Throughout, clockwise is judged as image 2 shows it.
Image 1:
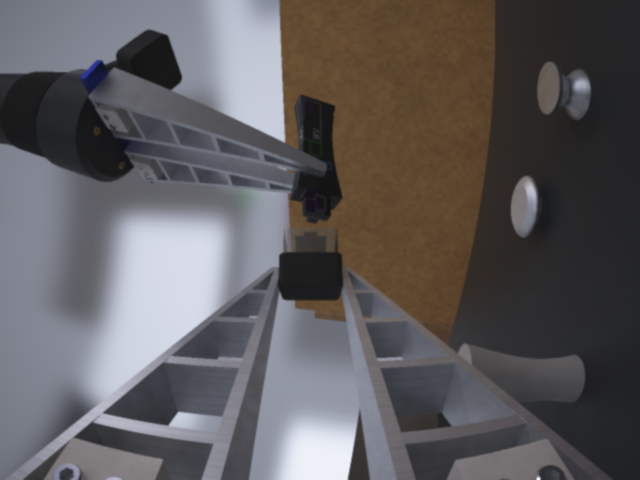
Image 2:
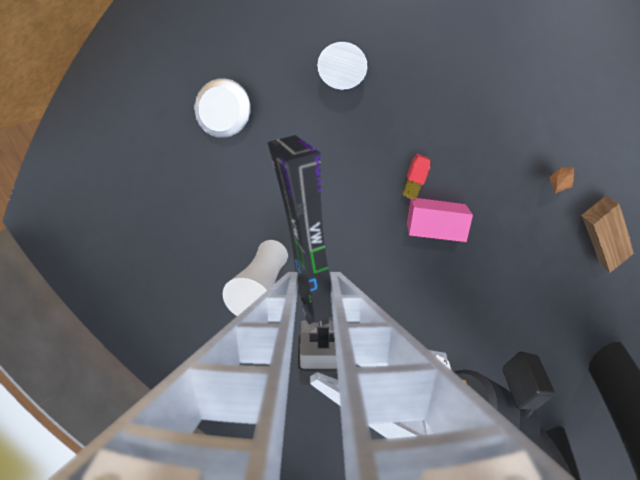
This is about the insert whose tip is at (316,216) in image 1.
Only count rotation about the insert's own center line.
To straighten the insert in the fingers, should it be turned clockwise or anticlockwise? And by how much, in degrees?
22.6° clockwise
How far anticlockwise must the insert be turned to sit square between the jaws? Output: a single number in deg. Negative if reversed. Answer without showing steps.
-22.6
